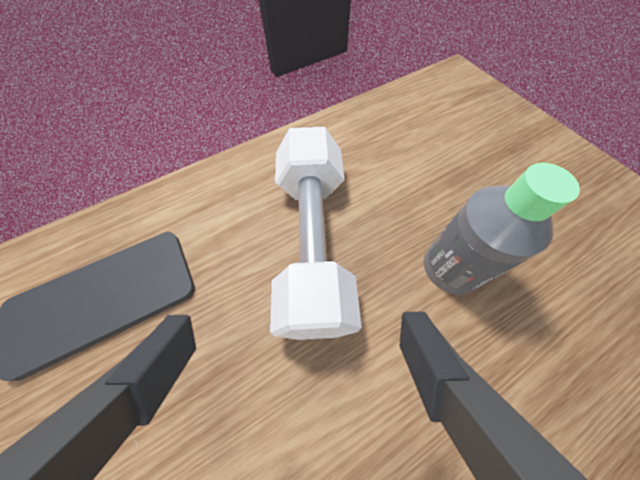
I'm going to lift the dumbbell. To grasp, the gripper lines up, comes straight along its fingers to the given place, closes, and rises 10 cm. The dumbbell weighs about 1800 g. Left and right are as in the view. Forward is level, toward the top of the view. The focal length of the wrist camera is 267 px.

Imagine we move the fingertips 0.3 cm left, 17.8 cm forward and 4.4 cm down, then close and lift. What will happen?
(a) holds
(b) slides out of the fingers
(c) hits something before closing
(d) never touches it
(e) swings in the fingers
d

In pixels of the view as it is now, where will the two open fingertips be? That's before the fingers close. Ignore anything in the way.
[257, 119] and [354, 117]

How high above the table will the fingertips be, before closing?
9.7 cm
